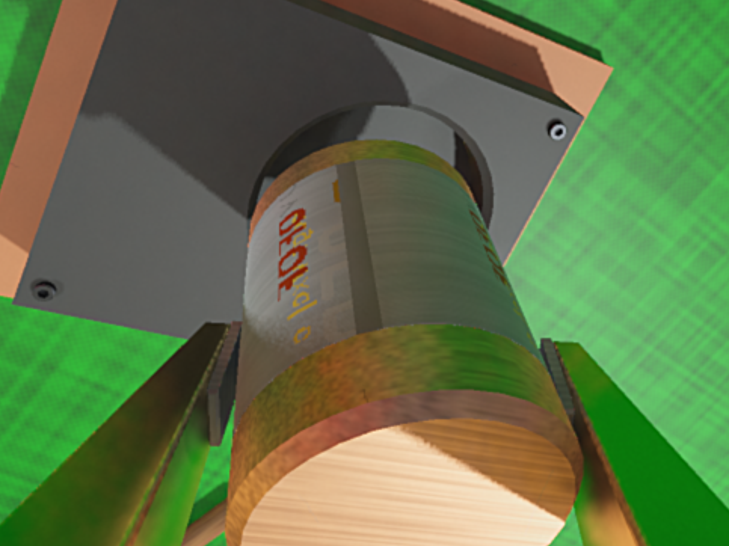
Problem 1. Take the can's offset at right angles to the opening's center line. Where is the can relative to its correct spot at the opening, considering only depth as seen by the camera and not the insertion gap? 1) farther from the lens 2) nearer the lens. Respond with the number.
2

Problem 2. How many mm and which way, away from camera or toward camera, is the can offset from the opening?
8.7 mm toward the camera.

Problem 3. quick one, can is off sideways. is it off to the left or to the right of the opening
to the left

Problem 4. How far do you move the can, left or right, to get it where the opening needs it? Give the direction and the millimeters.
3.0 mm right

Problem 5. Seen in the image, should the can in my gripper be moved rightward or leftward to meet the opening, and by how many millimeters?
Rightward, 3.0 mm

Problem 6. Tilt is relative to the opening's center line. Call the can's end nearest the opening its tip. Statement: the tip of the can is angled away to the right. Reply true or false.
true

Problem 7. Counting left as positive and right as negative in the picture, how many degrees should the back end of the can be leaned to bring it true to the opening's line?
-4°

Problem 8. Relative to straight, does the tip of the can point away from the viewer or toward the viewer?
toward
